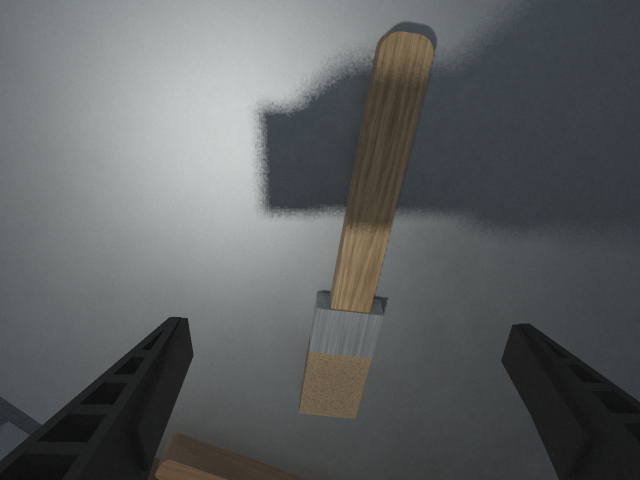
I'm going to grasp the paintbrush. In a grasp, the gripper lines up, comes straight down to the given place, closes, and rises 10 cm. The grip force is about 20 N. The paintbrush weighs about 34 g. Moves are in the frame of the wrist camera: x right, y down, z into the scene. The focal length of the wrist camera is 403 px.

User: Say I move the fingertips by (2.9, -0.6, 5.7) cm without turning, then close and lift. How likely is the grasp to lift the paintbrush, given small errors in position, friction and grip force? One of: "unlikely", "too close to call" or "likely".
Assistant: unlikely

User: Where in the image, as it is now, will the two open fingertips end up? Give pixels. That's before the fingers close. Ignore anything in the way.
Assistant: (305, 287) and (512, 291)

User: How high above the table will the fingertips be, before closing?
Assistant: 2.3 cm
